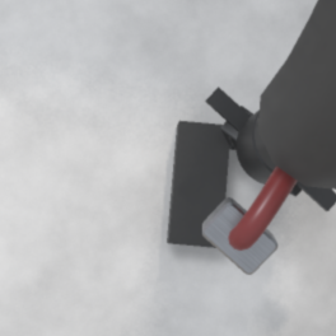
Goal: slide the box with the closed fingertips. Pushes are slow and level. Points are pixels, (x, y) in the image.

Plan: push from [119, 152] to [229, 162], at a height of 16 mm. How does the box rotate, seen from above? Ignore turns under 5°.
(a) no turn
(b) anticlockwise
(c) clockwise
c
